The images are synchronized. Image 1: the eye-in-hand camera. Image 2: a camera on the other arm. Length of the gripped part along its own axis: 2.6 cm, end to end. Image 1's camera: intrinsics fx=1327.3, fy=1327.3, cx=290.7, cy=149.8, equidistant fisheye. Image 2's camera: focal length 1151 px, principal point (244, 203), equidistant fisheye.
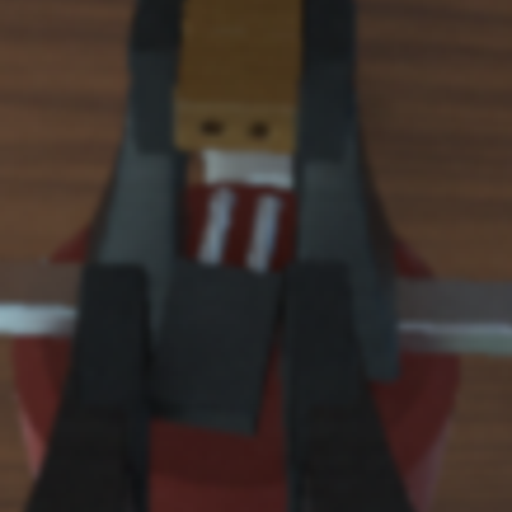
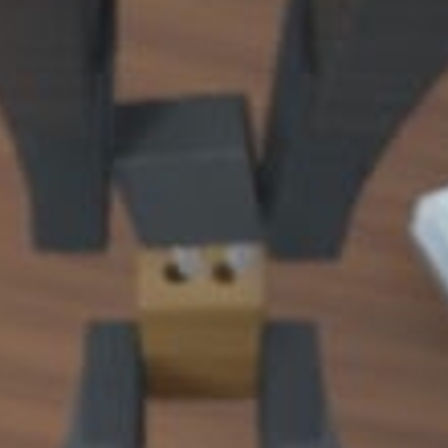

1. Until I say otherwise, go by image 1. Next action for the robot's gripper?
Swing the gripped part's back end 7° to the right and 6° nearer to the camera, pivoting on its tip. Shift the gripped part 2 mm to the left and 3 mm nearer to the camera. Then push it straight in.

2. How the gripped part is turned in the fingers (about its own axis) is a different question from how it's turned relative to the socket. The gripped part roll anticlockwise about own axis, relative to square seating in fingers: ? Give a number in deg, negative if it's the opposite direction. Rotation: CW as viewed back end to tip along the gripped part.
1

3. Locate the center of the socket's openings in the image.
(236, 131)

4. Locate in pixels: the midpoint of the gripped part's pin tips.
(247, 197)

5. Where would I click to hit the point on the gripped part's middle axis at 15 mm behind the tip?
(221, 320)

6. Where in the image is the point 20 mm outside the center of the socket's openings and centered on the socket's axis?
(226, 285)

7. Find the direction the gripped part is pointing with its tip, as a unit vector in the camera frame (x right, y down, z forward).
[0.16, -0.82, 0.54]

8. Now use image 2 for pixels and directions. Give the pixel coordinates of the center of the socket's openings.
(201, 271)

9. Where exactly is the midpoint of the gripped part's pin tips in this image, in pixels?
(216, 265)

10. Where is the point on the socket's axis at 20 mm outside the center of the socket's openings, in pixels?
(201, 158)

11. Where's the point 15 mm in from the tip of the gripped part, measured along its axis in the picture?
(195, 192)

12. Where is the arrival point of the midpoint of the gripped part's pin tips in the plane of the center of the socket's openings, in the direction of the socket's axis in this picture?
(215, 298)

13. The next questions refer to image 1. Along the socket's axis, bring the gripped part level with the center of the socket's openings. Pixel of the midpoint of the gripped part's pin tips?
(249, 150)

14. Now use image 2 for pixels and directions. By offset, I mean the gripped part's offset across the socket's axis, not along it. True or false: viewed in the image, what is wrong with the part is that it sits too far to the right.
True

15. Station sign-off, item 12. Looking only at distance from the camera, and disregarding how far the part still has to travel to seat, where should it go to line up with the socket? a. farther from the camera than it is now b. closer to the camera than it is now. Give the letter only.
a

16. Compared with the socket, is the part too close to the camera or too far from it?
Too close
